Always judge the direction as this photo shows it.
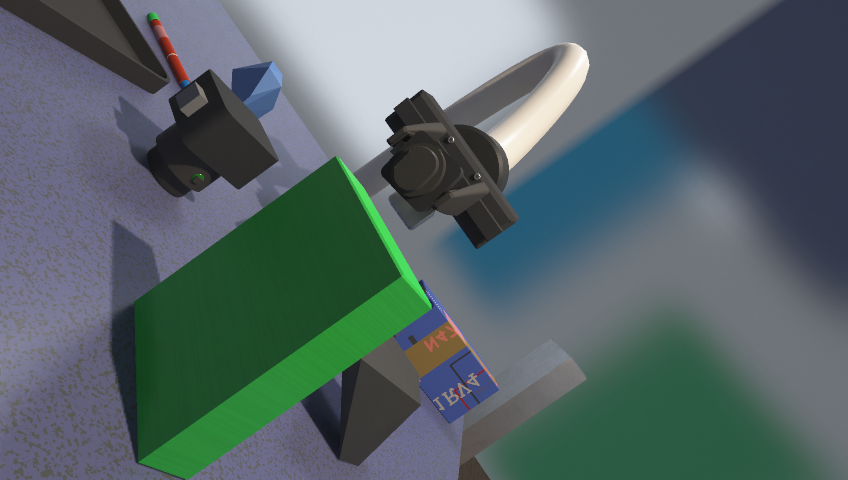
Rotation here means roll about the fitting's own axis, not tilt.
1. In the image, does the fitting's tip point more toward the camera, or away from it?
Toward
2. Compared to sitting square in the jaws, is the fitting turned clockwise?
No
